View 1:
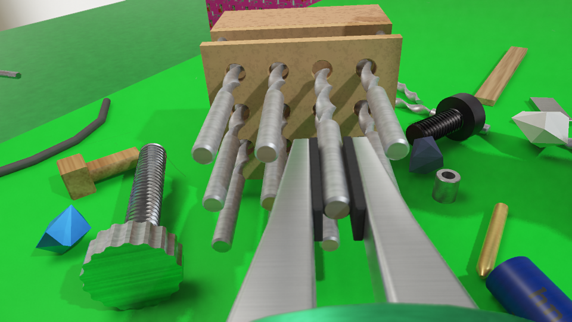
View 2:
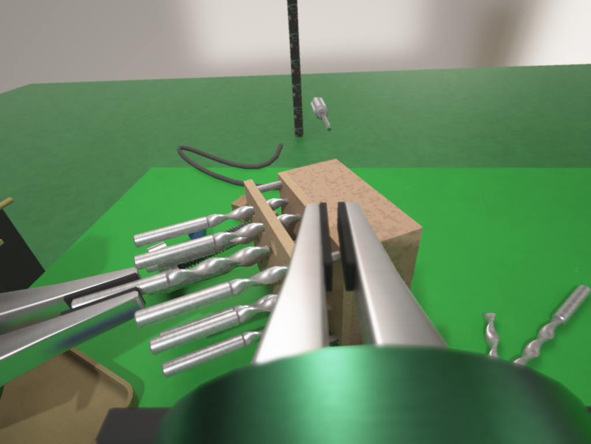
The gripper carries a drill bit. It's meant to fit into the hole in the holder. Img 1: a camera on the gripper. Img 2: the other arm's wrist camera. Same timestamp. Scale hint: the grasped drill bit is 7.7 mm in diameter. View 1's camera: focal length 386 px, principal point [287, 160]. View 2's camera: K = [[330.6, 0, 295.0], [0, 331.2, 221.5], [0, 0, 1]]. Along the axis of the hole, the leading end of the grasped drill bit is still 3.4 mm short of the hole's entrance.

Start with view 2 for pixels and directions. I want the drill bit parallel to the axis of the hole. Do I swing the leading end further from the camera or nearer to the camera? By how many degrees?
0°
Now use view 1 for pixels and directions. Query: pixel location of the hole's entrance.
[321, 70]
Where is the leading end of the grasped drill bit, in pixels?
[321, 73]
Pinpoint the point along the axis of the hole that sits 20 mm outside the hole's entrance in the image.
[323, 87]
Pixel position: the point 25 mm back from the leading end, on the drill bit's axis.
[324, 96]
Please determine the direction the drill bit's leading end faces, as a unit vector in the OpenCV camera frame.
[0.03, -0.55, 0.83]
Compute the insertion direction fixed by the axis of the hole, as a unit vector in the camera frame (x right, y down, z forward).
[0.03, -0.55, 0.83]
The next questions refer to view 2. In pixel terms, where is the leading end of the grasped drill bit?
[267, 248]
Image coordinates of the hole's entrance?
[273, 246]
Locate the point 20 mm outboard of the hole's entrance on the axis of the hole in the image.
[237, 257]
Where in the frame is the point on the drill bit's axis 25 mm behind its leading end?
[222, 262]
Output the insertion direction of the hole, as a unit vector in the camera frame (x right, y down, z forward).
[0.92, -0.27, 0.28]
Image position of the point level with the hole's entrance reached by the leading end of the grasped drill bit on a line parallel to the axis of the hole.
[273, 246]
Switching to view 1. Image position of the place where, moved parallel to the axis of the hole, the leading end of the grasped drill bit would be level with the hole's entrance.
[321, 70]
